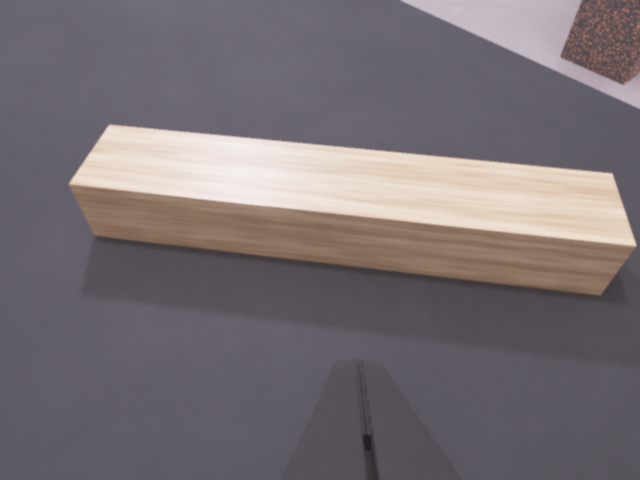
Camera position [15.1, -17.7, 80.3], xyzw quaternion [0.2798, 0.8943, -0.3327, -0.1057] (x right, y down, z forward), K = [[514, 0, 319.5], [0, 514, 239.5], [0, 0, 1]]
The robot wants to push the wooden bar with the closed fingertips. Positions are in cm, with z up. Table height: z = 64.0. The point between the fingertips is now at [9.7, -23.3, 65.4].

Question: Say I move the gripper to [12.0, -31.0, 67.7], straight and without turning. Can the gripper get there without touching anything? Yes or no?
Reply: Yes
